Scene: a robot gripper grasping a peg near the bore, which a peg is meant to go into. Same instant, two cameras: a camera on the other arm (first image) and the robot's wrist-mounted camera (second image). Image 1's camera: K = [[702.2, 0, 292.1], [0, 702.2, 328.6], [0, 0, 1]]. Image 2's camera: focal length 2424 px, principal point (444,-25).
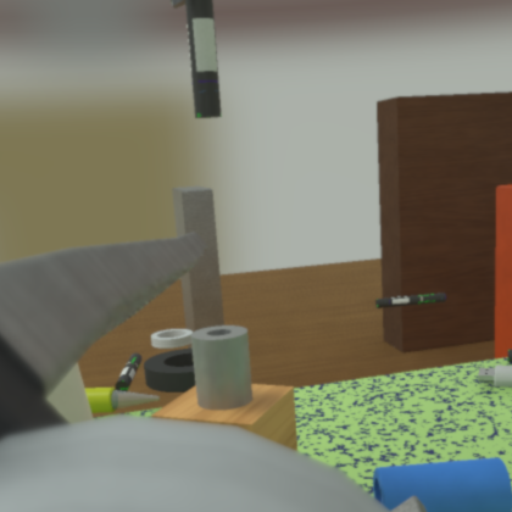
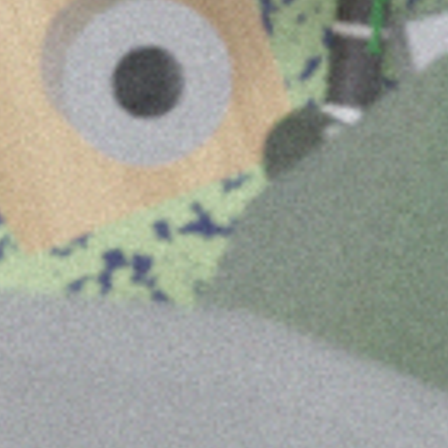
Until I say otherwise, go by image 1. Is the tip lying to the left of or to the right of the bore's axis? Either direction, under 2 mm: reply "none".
right
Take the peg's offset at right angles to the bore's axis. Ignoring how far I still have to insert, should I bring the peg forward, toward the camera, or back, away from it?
I should bring it back.
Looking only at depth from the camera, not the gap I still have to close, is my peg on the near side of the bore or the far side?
It's on the near side.
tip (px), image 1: (208,117)
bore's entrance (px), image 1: (219,332)
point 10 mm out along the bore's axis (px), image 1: (216,303)
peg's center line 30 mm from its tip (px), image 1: (199,12)
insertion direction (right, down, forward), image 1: [0.06, 0.97, 0.24]
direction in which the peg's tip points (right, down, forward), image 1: [0.05, 0.97, 0.24]
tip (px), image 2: (307,155)
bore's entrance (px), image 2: (148,82)
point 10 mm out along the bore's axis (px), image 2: (163,92)
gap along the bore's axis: 69 mm
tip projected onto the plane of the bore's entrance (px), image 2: (171,73)
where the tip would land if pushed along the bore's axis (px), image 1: (226,332)
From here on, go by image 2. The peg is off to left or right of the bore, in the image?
Right
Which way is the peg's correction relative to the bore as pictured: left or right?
Left
